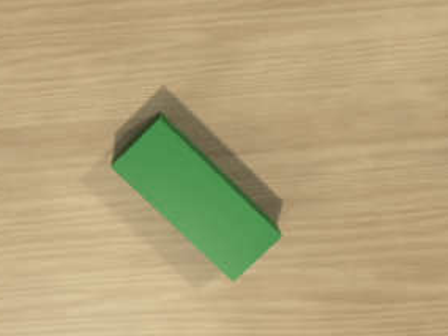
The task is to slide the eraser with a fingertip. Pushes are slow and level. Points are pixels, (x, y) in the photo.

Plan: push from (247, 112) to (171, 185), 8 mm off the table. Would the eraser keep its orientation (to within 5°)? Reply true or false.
false
